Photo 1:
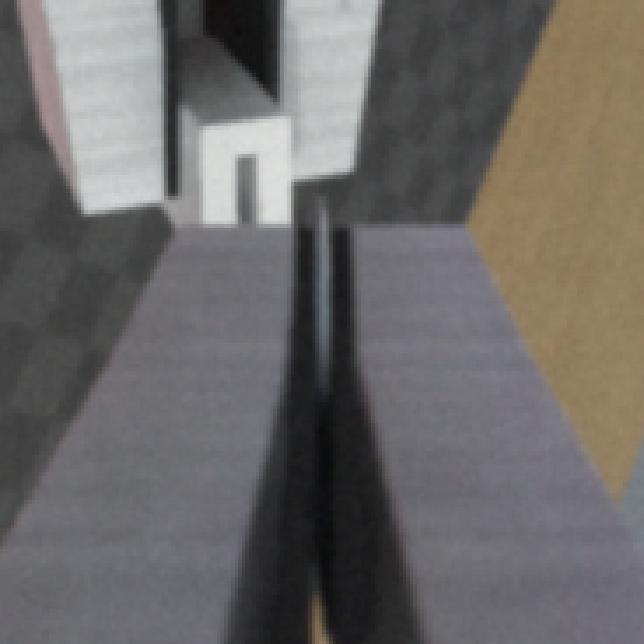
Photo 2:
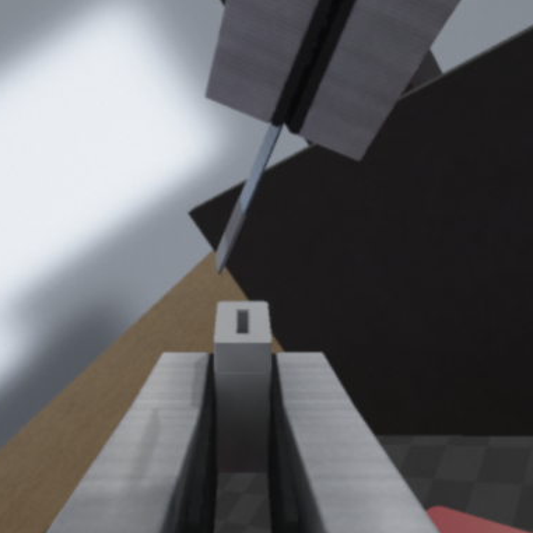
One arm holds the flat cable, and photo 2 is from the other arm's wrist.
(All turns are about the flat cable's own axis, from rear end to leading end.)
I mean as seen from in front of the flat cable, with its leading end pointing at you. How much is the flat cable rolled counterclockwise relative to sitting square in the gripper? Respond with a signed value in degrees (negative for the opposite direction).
-6
